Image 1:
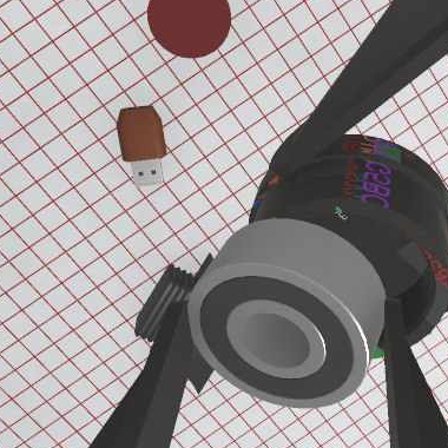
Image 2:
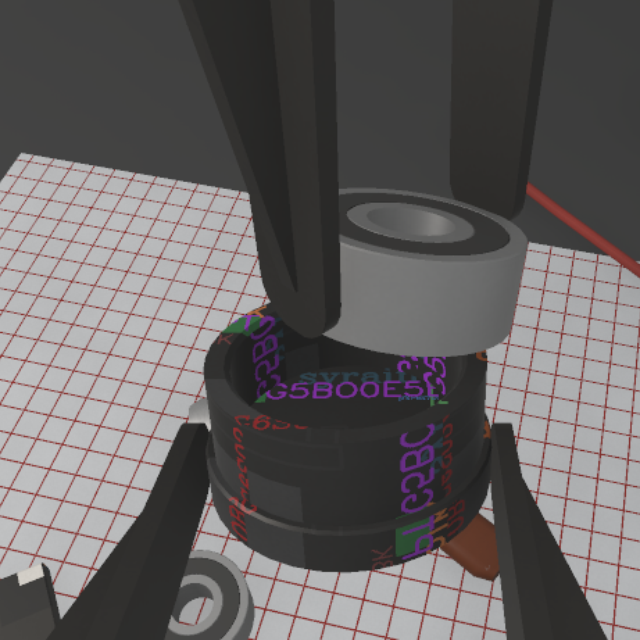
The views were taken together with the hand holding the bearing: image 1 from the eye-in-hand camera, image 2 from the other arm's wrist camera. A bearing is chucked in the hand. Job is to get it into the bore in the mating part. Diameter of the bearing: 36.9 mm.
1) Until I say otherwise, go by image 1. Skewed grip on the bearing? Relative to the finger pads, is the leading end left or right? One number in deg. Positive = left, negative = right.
-16

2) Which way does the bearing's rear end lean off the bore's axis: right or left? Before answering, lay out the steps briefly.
Leading end at (300, 292)
10 mm back along its center line: (283, 325)
If it were straight, that would be at (293, 326)
The difference has a component of 10.0 px left
At about 5.14 px/mm, that's 10.0 / 5.14 = 1.9 mm
Its rear end leans asin(1.9 / 10) = 11° that way, so its leading end points right
Final answer: Left

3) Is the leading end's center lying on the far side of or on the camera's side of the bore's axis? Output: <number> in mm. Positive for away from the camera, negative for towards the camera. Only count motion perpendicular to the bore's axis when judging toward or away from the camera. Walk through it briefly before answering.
Image 1: leading end at (300, 292), bore at (345, 285)
Image 2: leading end at (398, 306), bore at (346, 354)
Let g be the gap along the axis, d the offset away from image 1's camera, and s the offset to the right in image 1
s ≈ -9.0 mm
In image 1 it looks 2.6 mm out along the axis: 0.66 g + 0.75 d + 0.03 s = 2.6
In image 2 it looks 8.8 mm across the axis (right is positive): -0.53 d - 0.85 s = 8.8
Solving: g = 6.8 mm, d = -2.2 mm
Final answer: -2.2

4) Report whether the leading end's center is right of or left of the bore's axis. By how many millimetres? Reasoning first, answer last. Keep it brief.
Leading end at (300, 292), bore at (345, 285)
Gap along the axis ≈ 6.8 mm
Pushed straight in, it lands at (304, 271)
Its miss has a component of 42.2 px left
Scale that way ≈ 4.67 px/mm
Offset = 42.2 / 4.67 = 9.0 mm
Final answer: Left, 9.0 mm
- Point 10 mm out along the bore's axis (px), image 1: (340, 317)
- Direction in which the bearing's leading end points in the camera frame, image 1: [0.26, -0.54, 0.80]
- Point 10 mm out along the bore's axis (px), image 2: (344, 301)
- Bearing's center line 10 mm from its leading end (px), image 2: (407, 248)
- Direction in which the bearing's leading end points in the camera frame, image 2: [-0.14, 0.92, 0.37]
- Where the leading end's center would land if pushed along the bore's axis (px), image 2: (399, 342)

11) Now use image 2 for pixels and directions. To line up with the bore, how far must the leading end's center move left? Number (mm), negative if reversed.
8.7

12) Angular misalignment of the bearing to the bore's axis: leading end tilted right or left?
Left

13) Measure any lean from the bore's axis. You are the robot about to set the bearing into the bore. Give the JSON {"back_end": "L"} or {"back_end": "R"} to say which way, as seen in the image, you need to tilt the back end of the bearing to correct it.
{"back_end": "L"}
